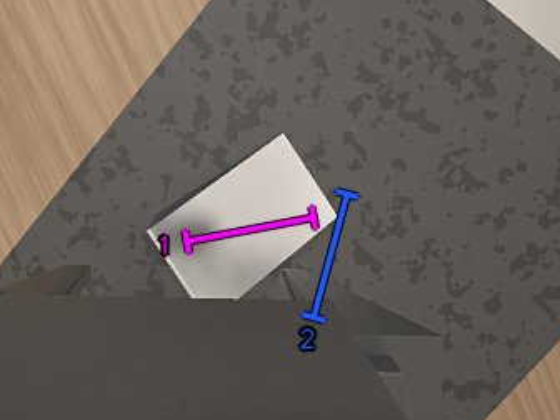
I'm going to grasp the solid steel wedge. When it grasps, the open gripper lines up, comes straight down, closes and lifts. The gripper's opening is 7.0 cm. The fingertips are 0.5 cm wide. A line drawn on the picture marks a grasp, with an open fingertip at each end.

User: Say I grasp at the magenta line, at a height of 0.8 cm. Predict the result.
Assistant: A finger hits the solid steel wedge on the way in.
